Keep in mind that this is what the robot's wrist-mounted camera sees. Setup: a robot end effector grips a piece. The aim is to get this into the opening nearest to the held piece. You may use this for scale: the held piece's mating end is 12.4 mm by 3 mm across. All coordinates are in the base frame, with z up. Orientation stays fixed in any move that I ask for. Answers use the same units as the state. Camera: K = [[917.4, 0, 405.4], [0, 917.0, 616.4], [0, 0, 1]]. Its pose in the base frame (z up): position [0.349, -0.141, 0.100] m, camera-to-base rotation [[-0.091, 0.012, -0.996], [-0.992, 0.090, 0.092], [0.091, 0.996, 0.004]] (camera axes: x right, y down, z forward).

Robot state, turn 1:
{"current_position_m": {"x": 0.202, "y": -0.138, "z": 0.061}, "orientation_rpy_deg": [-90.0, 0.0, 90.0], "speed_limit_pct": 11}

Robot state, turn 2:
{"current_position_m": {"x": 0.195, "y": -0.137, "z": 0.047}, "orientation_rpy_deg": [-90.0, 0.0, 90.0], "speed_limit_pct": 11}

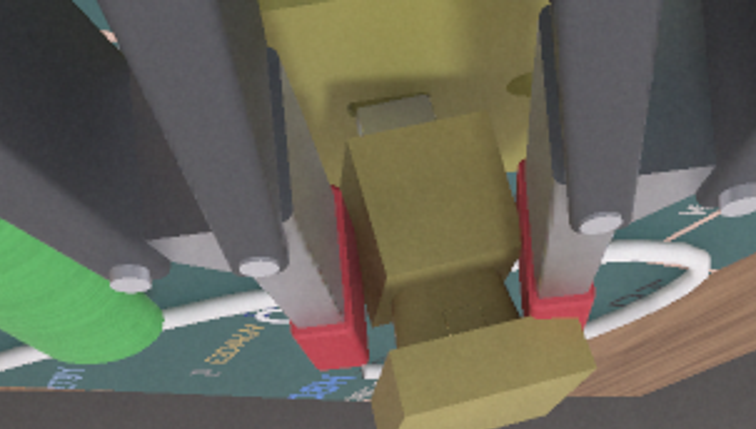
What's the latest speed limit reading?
11%
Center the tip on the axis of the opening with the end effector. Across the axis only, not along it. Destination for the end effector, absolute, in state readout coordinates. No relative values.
{"x": 0.193, "y": -0.137, "z": 0.047}
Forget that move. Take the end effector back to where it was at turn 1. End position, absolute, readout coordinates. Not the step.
{"x": 0.202, "y": -0.138, "z": 0.061}
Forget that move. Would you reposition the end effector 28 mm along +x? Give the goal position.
{"x": 0.223, "y": -0.137, "z": 0.047}
